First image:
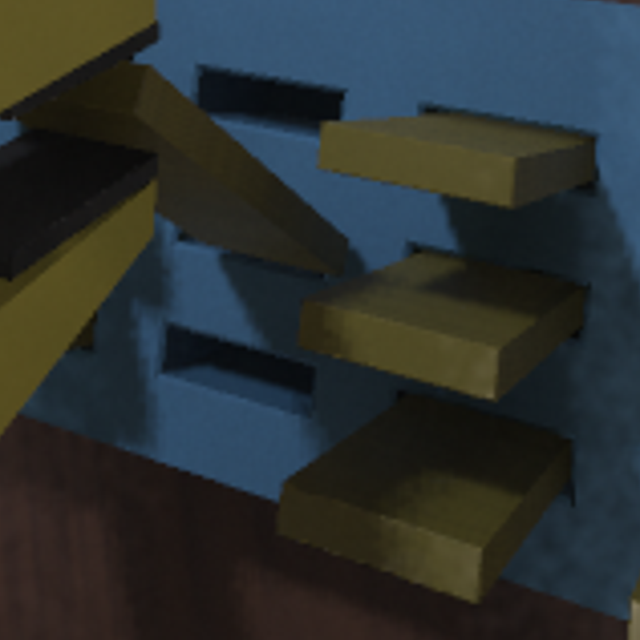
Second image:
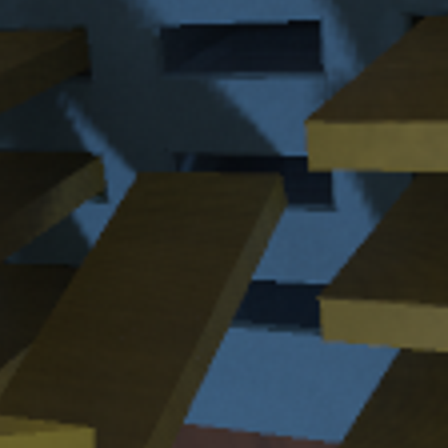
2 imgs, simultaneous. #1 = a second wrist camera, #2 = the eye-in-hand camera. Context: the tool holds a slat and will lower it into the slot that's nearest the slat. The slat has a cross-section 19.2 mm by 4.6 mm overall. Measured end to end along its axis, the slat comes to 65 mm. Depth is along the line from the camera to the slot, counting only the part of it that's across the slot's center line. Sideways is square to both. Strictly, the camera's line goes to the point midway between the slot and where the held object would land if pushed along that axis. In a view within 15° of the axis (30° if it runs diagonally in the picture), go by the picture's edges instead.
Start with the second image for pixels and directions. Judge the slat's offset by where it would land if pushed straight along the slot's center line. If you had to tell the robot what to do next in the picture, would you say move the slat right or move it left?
I'd say move it right.
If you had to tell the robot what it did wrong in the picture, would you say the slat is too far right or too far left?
I'd say it's too far left.
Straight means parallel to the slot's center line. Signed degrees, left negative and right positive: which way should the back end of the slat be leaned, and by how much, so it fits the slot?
-3°
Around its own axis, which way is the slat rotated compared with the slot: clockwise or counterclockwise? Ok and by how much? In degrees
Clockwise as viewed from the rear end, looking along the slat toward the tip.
0 degrees
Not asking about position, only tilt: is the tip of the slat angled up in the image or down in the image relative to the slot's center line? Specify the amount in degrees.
up, 19 degrees
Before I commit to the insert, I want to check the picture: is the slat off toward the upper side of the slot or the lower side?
It's off toward the lower side in the picture.
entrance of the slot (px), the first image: (249, 235)
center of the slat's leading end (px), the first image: (275, 242)
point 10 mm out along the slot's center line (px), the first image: (218, 243)
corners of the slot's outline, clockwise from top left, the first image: (182, 194), (327, 227), (322, 278), (176, 242)
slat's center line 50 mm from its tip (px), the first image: (117, 123)
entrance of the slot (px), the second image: (250, 180)
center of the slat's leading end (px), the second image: (212, 186)
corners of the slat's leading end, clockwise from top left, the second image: (139, 170), (280, 173), (287, 203), (148, 198)
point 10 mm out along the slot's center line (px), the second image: (220, 207)
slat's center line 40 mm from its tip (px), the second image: (86, 415)
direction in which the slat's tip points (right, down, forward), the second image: [0.41, -0.62, 0.67]
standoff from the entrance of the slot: 1.9 mm
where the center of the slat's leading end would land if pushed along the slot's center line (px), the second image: (218, 181)
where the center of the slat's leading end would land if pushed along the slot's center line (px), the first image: (281, 241)
